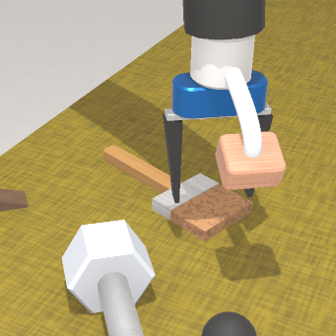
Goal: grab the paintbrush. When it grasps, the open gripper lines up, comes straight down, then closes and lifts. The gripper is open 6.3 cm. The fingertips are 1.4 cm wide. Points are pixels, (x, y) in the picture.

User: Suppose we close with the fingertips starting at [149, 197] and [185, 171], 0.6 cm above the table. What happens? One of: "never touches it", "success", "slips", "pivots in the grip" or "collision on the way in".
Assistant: success
